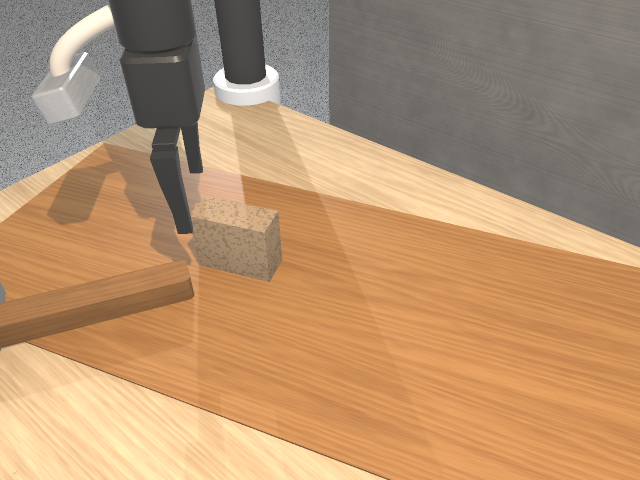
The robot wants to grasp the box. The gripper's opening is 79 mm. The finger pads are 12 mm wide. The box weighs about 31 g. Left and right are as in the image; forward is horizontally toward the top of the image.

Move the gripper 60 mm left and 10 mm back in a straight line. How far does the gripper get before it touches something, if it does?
All the way
